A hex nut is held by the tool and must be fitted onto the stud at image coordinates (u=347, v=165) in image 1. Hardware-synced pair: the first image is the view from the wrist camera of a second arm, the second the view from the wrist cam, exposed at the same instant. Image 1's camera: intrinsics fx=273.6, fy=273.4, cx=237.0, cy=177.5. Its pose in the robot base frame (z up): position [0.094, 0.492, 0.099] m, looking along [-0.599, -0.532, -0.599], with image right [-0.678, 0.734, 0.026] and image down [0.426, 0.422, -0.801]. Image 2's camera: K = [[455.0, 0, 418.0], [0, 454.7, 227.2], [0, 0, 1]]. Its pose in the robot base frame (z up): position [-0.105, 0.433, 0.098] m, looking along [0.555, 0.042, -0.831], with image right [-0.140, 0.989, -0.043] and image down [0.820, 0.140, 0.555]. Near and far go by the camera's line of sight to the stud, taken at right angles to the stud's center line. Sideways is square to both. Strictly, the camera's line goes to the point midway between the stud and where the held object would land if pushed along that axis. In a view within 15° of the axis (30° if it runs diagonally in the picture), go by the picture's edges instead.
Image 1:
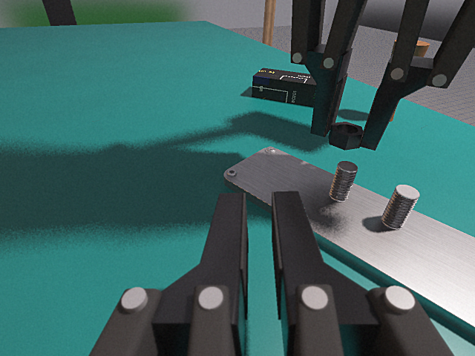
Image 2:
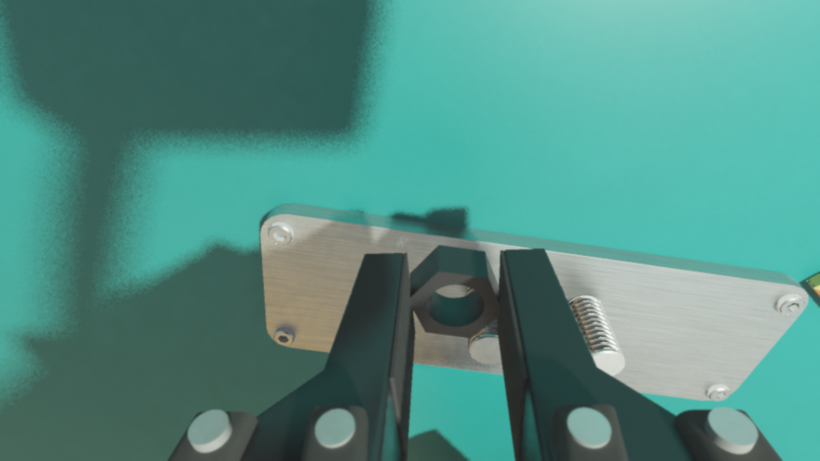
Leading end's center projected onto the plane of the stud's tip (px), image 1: (343, 142)
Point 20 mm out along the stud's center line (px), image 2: (498, 430)
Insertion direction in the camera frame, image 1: [-0.03, 0.80, 0.60]
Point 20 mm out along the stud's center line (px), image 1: (359, 128)
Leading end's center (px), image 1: (343, 142)
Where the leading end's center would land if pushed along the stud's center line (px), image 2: (454, 277)
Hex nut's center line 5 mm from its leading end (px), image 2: (455, 294)

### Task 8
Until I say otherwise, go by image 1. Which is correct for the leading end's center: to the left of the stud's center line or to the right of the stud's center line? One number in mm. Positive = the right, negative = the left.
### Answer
-6

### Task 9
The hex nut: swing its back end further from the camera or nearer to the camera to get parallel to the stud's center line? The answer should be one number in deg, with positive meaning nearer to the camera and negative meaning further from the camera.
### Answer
0
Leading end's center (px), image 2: (454, 277)
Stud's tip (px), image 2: (489, 350)
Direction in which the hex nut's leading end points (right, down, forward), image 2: [0.04, -0.55, 0.83]
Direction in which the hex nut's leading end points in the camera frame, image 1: [-0.03, 0.80, 0.60]

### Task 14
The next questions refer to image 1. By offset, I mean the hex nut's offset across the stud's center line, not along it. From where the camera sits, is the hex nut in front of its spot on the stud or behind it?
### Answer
behind
